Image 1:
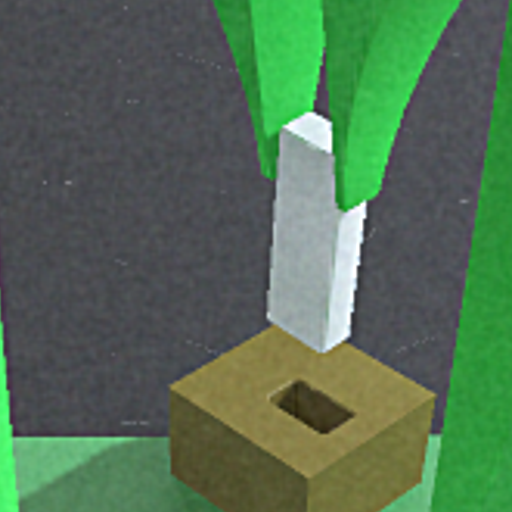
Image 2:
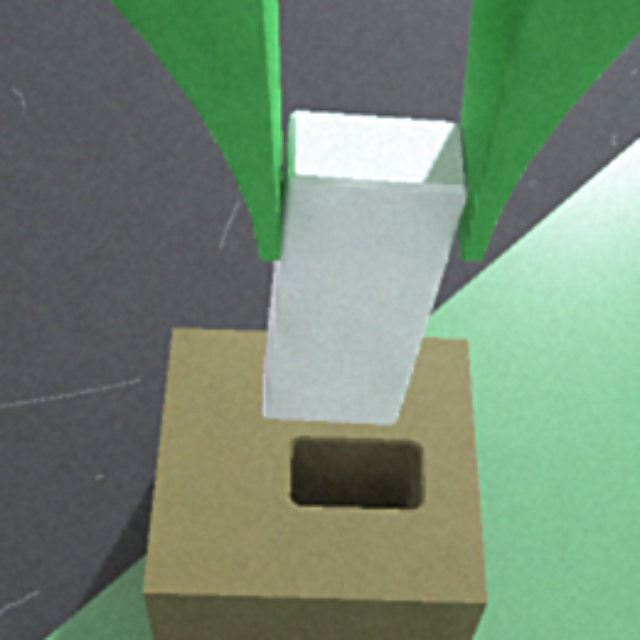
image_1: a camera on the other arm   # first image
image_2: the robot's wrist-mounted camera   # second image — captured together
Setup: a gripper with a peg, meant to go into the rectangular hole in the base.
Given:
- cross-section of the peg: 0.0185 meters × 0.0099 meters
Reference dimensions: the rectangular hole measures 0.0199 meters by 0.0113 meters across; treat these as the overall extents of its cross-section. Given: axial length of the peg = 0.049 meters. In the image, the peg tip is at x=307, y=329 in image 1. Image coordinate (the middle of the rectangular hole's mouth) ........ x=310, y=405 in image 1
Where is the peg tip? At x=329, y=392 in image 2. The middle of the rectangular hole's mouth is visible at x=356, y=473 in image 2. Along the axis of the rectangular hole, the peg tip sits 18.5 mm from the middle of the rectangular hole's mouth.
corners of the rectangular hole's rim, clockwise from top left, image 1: x=265, y=397, x=297, y=378, x=355, y=414, x=324, y=434
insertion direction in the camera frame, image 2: [-0.04, 0.58, 0.81]
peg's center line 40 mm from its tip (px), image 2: x=367, y=207

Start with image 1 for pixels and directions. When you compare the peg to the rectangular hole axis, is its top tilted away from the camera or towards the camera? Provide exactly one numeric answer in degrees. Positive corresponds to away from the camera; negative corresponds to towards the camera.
-4

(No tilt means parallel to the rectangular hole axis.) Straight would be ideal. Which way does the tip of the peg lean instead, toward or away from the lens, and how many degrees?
Away from the lens, 4°
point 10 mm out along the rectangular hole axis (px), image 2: x=360, y=439
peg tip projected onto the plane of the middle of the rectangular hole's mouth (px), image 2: x=323, y=458
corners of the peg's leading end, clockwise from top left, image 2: x=269, y=363, x=389, y=369, x=391, y=422, x=267, y=416

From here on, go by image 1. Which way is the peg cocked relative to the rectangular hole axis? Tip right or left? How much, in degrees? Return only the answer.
left, 1 degree

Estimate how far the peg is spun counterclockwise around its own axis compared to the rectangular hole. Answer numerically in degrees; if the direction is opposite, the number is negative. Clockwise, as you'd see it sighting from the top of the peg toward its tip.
+1
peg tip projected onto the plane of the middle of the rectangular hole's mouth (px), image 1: x=302, y=392
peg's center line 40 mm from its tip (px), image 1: x=322, y=176
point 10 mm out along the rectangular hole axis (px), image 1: x=313, y=372

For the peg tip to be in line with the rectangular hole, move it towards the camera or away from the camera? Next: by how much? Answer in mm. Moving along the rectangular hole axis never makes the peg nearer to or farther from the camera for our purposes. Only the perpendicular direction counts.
towards, 5 mm

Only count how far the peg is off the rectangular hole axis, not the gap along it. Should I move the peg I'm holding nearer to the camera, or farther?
I should move it nearer.

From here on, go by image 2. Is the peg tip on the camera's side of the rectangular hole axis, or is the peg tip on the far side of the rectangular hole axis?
far side

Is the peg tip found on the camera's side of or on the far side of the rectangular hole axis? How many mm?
far side, 2 mm
